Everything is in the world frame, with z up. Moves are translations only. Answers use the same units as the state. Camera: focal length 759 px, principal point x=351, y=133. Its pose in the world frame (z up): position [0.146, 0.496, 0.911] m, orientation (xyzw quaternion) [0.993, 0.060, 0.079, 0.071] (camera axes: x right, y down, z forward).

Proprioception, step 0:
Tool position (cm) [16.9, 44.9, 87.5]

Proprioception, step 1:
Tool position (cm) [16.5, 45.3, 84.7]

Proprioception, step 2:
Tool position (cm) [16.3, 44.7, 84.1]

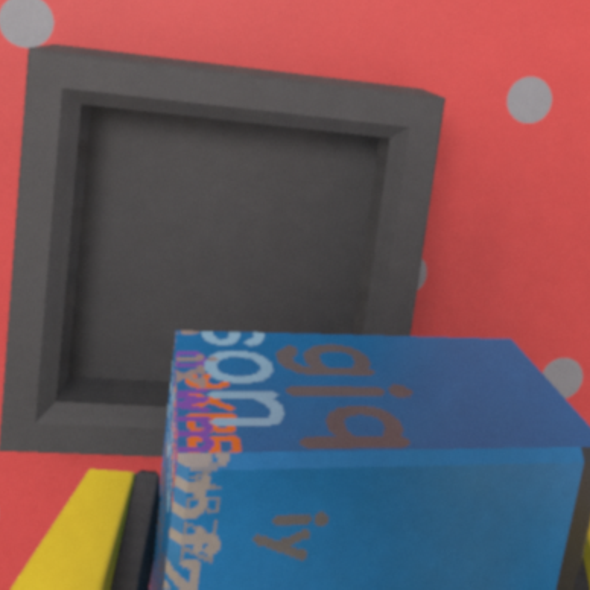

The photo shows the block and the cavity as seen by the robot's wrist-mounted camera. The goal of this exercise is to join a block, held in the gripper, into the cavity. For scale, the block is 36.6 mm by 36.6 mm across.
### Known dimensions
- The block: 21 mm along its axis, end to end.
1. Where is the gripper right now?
[16.3, 44.7, 84.1]
